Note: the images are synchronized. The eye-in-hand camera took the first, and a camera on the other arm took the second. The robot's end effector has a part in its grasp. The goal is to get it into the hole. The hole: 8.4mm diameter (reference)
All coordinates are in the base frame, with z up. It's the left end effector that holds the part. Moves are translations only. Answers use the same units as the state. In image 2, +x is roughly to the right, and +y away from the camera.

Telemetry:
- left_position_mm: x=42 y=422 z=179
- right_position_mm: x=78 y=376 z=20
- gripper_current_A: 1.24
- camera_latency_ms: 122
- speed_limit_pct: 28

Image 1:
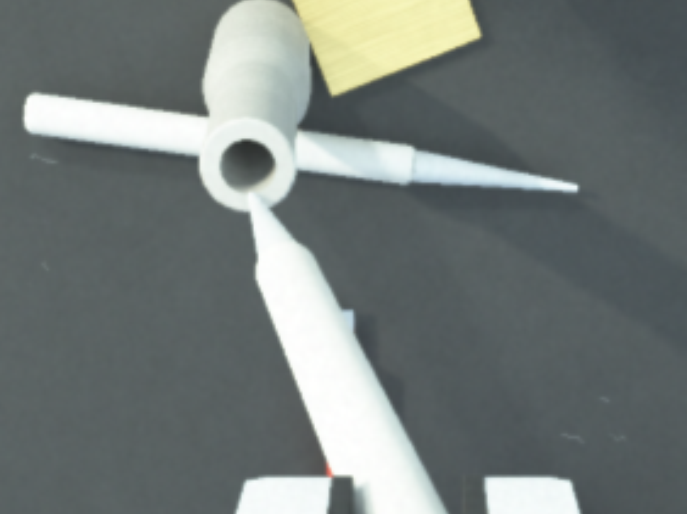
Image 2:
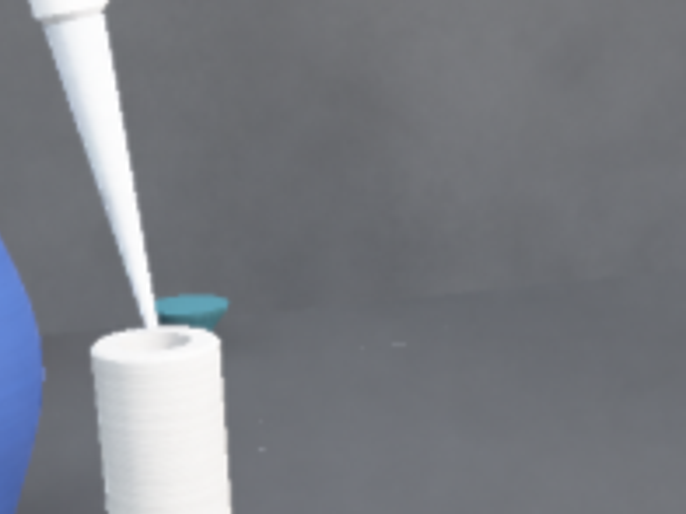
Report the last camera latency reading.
122 ms

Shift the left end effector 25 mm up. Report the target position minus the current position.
x=0 y=0 z=25
